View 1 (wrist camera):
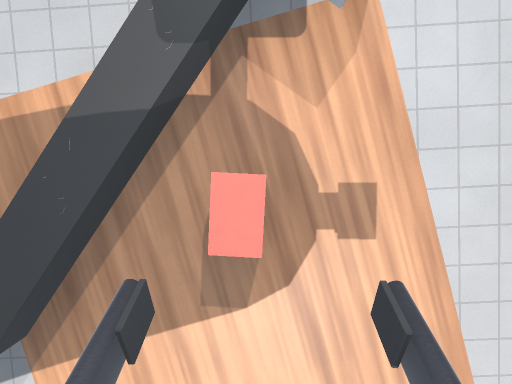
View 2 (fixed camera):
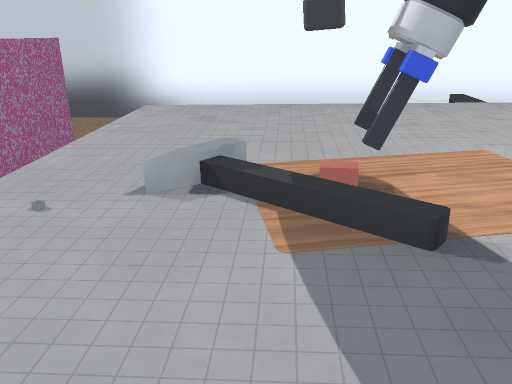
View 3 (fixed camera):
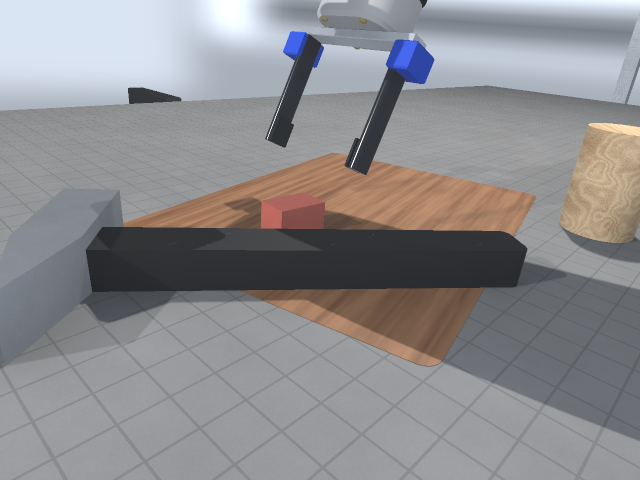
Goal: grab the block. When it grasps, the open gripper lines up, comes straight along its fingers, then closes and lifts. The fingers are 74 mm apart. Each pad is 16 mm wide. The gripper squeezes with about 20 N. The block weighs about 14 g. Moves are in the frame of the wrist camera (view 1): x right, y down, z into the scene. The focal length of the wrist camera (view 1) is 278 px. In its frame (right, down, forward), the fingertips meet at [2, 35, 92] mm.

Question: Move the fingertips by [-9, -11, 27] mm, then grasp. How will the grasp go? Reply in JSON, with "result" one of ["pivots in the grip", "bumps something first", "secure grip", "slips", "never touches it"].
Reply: {"result": "secure grip"}
